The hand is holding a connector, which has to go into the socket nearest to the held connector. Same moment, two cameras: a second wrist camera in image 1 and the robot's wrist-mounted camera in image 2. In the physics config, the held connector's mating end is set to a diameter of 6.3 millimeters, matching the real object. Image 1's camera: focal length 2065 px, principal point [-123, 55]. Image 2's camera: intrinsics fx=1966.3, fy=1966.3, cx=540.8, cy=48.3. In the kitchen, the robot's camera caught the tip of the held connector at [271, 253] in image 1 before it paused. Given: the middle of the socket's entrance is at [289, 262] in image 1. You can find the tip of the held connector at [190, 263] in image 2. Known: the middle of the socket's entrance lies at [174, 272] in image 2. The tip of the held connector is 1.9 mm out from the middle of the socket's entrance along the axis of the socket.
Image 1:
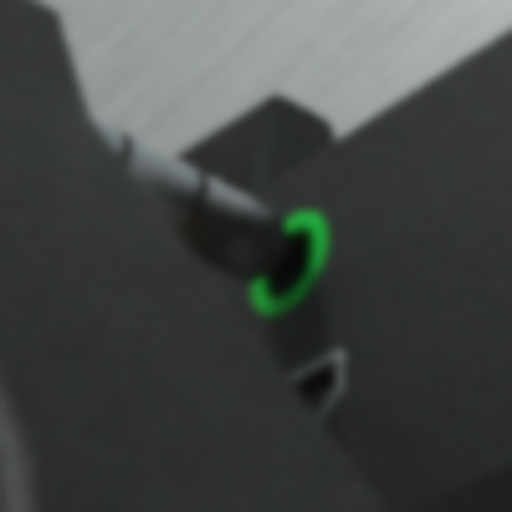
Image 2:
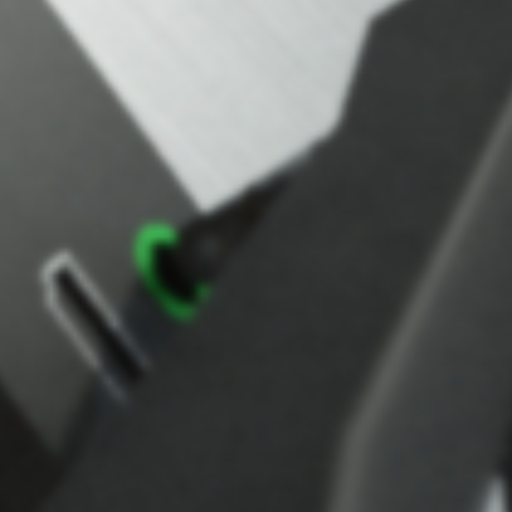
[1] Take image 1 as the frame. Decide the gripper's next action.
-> It's lined up and straight, so guide it straight in.
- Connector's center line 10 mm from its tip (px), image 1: [174, 202]
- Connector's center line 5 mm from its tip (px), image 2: [232, 236]
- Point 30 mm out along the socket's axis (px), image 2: [440, 103]
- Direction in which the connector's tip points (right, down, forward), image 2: [-0.80, 0.51, 0.33]
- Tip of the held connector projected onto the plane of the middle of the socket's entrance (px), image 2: [174, 273]
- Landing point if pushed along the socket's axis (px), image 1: [289, 263]
